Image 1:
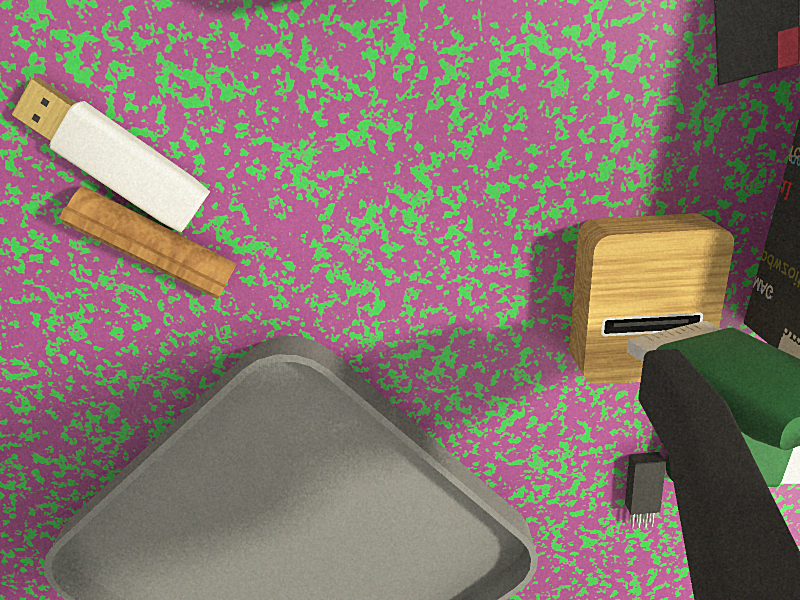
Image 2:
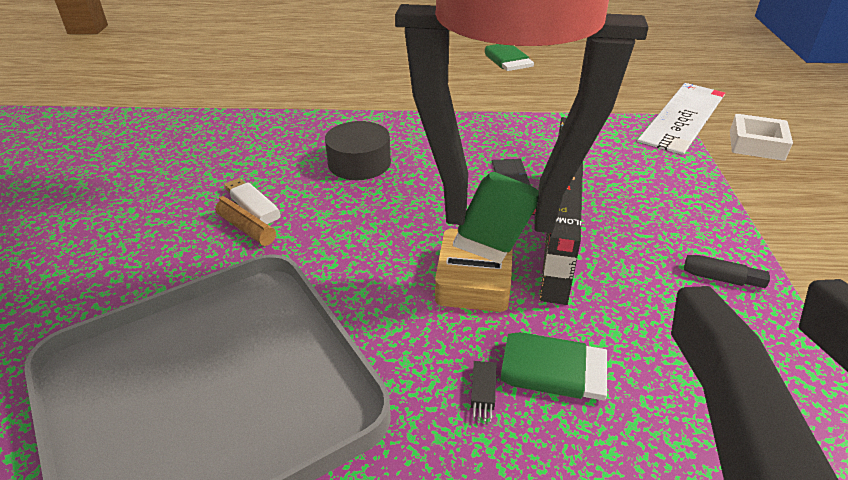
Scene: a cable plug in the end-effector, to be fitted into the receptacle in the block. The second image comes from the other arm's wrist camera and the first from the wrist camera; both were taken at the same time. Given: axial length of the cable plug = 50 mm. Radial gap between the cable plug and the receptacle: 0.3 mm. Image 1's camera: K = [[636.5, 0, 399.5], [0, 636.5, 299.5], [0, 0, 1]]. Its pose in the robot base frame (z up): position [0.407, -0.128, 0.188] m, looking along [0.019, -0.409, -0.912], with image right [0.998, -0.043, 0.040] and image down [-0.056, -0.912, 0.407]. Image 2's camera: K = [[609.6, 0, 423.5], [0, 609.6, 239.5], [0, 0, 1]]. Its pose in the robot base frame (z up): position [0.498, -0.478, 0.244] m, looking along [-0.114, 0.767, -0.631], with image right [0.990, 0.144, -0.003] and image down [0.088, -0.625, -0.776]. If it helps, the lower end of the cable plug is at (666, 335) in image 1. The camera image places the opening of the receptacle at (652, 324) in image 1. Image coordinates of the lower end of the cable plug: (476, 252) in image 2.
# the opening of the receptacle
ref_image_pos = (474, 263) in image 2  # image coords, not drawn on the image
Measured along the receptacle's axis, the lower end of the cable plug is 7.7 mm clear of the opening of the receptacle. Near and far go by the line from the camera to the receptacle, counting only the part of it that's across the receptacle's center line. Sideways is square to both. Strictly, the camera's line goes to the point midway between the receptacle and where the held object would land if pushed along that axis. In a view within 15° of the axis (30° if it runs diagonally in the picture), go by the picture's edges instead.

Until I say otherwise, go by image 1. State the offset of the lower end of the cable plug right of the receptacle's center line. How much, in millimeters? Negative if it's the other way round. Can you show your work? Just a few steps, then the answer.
Leading end at (666, 335), receptacle at (652, 324)
Gap along the axis ≈ 7.7 mm
Pushed straight in, it lands at (656, 324)
Its miss has a component of 3.0 px right
Scale that way ≈ 3.38 px/mm
Offset = 3.0 / 3.38 = 0.9 mm
So: 0.9
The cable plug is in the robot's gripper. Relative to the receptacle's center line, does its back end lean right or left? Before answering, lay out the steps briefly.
Leading end at (666, 335)
30 mm back along its center line: (752, 382)
If it were straight, that would be at (716, 390)
The difference has a component of 31.5 px right
At about 4.13 px/mm, that's 31.5 / 4.13 = 7.6 mm
Its back end leans asin(7.6 / 30) = 15° that way, so its leading end points left
So: right
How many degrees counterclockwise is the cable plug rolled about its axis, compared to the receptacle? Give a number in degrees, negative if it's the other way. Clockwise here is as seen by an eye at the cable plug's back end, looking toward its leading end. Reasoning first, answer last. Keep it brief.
Across its leading end, its midline runs from (665, 342) to (667, 329)
Matched to the receptacle, that would run from (665, 342) to (667, 329)
So it's rolled about 0°
So: 0
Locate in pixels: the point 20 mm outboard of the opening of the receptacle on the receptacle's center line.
(680, 356)
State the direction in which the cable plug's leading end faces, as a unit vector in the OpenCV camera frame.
[-0.37, -0.35, 0.86]
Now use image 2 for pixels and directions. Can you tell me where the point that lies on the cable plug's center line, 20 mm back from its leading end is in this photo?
(491, 226)
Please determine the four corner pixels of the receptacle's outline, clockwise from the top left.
(448, 257), (500, 262), (500, 268), (447, 263)
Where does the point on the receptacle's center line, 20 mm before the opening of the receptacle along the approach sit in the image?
(475, 235)
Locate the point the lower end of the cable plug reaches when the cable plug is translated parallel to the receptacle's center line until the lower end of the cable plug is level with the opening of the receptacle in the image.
(476, 263)
